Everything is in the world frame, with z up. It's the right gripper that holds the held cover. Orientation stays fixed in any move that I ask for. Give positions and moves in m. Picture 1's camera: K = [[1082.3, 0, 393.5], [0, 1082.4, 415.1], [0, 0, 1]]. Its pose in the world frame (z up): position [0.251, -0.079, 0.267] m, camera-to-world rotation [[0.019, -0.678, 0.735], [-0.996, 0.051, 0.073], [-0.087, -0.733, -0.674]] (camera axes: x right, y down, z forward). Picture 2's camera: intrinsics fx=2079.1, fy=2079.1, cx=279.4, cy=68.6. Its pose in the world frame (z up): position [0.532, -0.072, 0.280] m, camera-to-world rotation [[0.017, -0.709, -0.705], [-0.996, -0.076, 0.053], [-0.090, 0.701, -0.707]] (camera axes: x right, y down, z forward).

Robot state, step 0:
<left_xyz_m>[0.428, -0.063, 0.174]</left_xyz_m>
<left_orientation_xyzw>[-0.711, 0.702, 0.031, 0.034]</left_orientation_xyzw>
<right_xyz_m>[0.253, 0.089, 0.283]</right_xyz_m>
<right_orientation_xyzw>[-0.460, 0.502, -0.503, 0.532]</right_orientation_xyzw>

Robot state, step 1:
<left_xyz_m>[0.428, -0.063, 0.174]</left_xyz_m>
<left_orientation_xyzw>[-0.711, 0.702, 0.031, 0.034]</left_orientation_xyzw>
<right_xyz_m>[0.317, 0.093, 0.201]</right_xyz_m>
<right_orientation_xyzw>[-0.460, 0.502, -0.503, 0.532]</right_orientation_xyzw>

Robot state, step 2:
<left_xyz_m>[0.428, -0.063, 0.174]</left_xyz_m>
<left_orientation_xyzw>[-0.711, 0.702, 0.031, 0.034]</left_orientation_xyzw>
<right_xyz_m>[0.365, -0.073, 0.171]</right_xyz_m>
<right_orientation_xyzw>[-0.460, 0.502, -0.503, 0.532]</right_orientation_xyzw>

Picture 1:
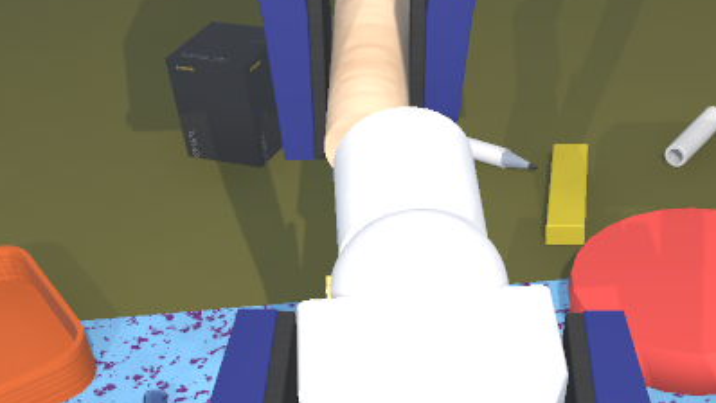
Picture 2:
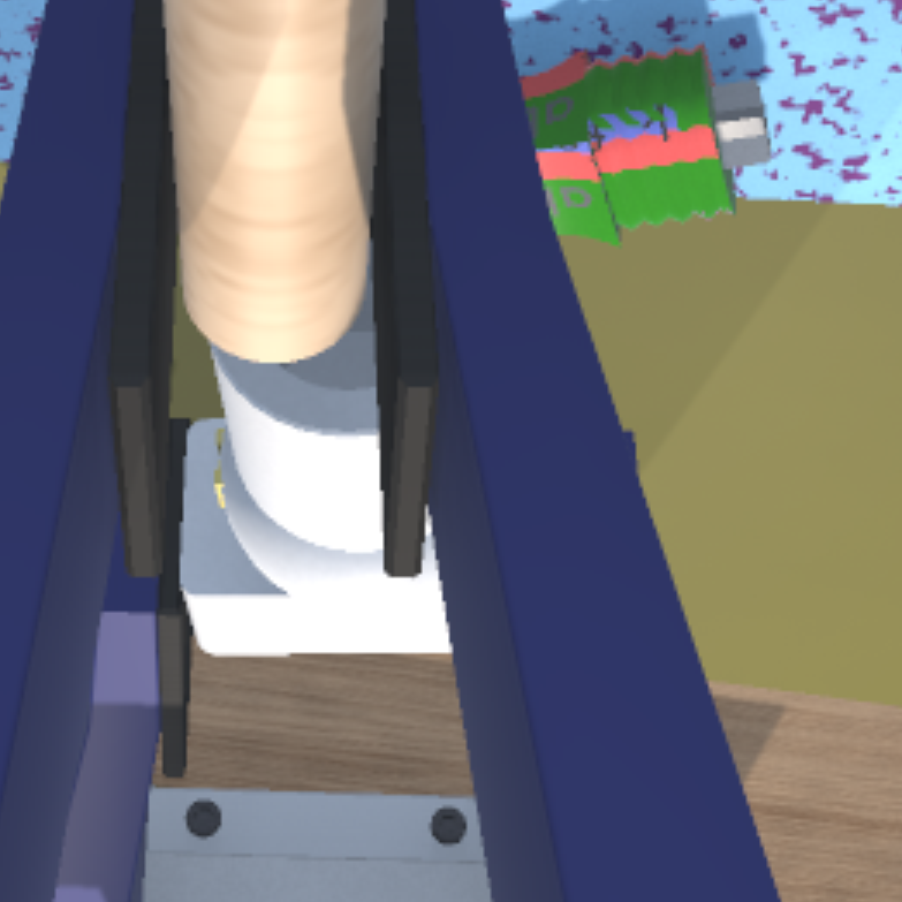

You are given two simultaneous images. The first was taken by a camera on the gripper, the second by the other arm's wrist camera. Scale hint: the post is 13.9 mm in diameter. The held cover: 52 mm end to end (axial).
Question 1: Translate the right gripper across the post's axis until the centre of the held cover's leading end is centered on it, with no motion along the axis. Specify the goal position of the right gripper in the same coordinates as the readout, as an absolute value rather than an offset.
[0.365, -0.067, 0.172]

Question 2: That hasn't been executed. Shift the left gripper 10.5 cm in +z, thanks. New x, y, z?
[0.428, -0.063, 0.279]
